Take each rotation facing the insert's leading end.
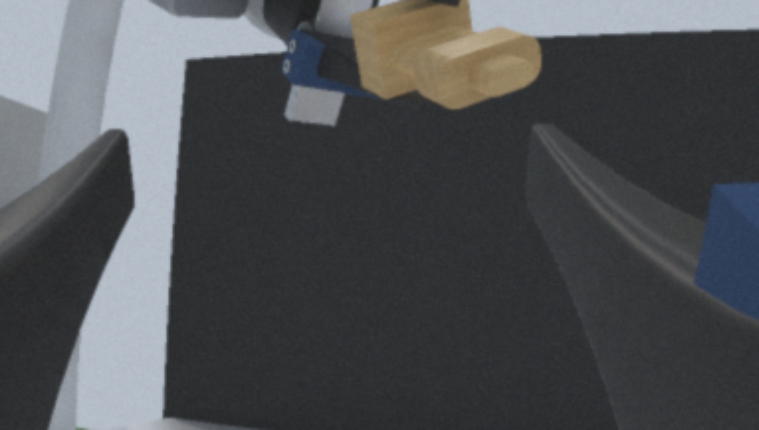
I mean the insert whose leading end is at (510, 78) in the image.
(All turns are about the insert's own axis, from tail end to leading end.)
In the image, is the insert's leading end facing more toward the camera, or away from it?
toward

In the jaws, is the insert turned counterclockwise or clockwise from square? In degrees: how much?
counterclockwise, 25 deg

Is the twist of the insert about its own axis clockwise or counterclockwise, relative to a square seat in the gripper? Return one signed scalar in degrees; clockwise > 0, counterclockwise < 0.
-25
